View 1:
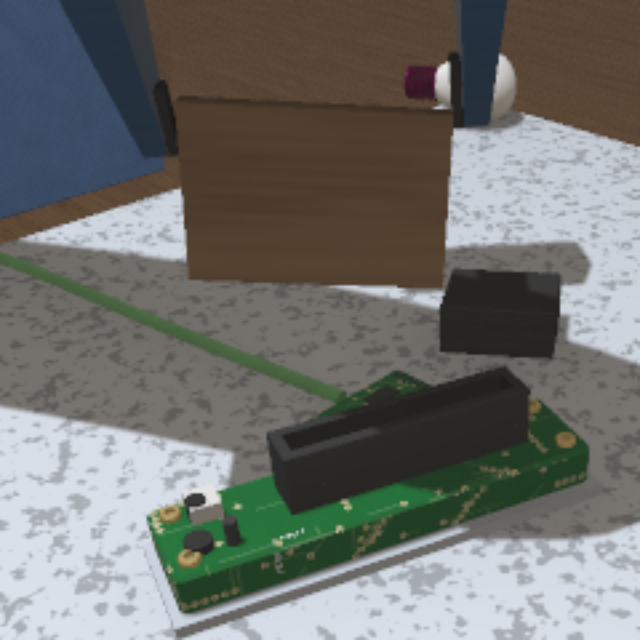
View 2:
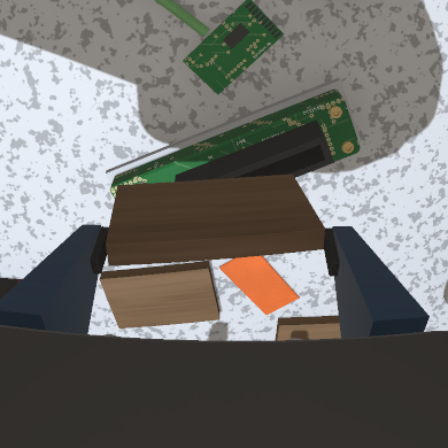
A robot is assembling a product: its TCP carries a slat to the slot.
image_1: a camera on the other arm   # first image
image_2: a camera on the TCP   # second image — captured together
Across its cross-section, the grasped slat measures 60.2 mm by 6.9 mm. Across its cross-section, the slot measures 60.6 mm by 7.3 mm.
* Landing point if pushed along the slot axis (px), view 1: [329, 384]
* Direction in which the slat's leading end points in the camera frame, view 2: [-0.14, -0.32, 0.94]
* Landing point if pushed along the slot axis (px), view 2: [207, 150]
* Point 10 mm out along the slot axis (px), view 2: [255, 192]
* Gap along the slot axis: 29.4 mm
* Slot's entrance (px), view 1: [401, 409]
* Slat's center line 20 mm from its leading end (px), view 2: [211, 215]
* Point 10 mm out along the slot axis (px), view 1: [399, 374]
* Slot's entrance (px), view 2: [253, 179]
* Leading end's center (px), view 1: [317, 279]
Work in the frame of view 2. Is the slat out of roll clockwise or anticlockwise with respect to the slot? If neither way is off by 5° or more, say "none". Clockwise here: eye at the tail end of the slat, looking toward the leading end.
Clockwise
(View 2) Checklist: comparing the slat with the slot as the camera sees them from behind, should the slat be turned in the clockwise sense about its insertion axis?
No
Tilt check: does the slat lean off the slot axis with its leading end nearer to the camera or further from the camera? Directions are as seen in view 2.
Further
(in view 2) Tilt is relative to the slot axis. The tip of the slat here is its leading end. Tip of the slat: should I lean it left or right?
Right.
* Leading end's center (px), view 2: [206, 188]
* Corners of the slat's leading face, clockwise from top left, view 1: [192, 270], [440, 279], [442, 289], [188, 280]
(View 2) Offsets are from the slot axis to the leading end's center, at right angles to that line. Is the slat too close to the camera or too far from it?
Too close
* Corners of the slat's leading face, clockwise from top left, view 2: [117, 184], [292, 173], [291, 191], [120, 202]
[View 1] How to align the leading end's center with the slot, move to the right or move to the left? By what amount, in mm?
17.7 mm right
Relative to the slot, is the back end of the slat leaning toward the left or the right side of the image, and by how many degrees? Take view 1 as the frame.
Toward the right side, 5 degrees
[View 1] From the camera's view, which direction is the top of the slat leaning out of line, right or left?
Right
